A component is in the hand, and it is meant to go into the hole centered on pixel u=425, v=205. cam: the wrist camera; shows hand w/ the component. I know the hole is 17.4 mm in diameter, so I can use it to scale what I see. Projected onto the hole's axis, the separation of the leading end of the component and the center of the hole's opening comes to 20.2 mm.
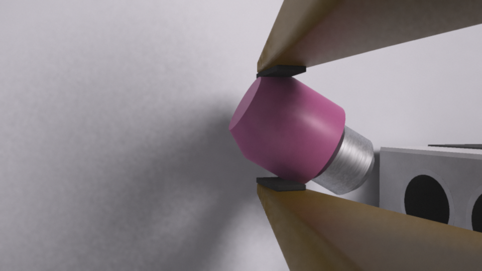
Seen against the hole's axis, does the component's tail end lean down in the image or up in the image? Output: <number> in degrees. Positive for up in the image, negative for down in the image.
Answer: 30

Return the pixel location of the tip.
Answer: (358, 171)

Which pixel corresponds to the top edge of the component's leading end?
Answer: (366, 151)

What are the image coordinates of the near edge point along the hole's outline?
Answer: (449, 206)

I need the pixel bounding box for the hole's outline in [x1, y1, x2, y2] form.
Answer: [404, 174, 449, 237]

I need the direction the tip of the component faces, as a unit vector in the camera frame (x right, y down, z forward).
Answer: [0.85, 0.49, 0.19]

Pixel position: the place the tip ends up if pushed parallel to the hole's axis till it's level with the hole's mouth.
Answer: (422, 168)

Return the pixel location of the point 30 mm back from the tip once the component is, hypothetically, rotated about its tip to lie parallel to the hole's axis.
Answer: (251, 174)
